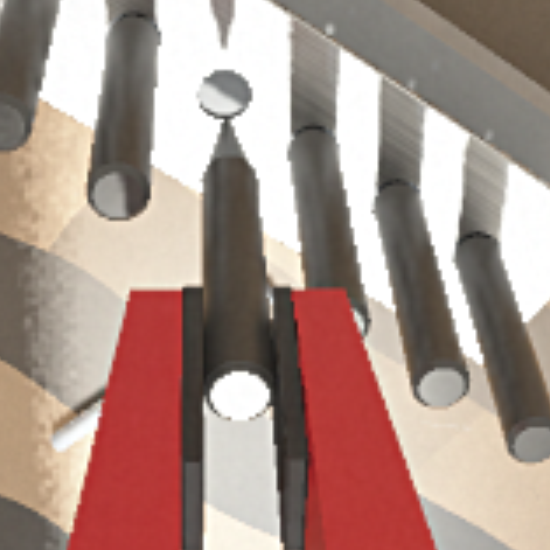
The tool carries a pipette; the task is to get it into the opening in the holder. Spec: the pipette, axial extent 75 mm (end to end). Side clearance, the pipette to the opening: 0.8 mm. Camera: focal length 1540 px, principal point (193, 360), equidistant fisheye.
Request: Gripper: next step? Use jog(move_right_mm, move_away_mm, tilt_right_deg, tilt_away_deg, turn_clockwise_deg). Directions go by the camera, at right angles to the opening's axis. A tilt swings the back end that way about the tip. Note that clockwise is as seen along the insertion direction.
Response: jog(-0.1, 0.0, 0, 0, 0)
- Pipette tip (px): (226, 122)
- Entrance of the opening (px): (224, 94)
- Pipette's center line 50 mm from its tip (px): (234, 284)
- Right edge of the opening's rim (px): (252, 93)
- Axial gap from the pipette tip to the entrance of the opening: 1.1 cm
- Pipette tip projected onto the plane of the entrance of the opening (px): (225, 94)
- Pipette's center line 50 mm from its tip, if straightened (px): (233, 284)
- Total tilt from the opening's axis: 0 degrees
